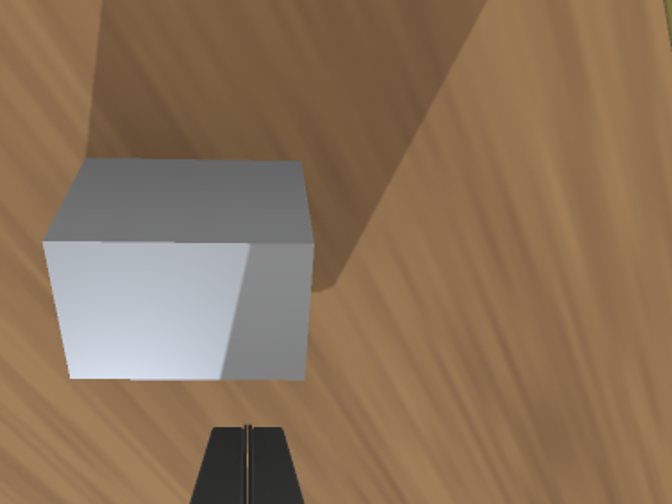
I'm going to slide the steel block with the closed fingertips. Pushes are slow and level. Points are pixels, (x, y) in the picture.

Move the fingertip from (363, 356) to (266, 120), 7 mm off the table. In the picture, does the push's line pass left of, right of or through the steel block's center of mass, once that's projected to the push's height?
Right of it

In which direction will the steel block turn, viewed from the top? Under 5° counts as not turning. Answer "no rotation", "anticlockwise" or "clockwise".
anticlockwise
